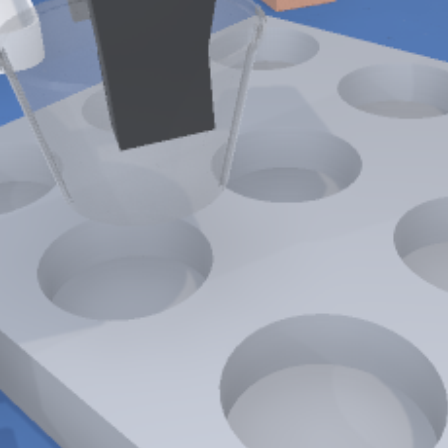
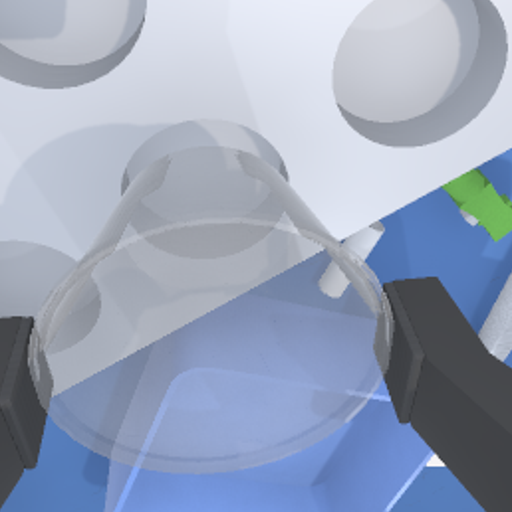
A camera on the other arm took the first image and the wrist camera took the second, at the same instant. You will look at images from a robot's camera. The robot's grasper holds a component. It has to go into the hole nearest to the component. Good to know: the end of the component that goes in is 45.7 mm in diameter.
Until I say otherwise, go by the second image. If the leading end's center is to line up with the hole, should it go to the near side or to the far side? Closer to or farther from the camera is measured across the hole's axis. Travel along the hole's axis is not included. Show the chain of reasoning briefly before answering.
The second image: leading end at [208, 224], hole at [206, 194]
The first image: leading end at [144, 177], hole at [125, 260]
Let g be the gap along the axis, d the offset away from the second image's camera, and s the offset to the right in the second image
s ≈ 0.1 mm
In the second image it looks 7.7 mm out along the axis: 0.55 g + 0.83 d = 7.7
In the first image it looks 21.5 mm out along the axis: 0.8 g - 0.06 d - 0.6 s = 21.5
Solving: g = 26.3 mm, d = -8.2 mm
=> far side
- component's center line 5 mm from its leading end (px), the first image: [143, 161]
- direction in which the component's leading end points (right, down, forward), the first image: [0.08, 0.86, 0.50]
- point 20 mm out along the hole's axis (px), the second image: [209, 234]
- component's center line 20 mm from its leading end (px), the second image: [212, 278]
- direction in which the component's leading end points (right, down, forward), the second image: [-0.12, -0.48, 0.87]
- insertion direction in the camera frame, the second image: [-0.12, -0.48, 0.87]
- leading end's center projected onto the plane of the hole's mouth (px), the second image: [205, 170]
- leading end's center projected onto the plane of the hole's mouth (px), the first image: [153, 255]
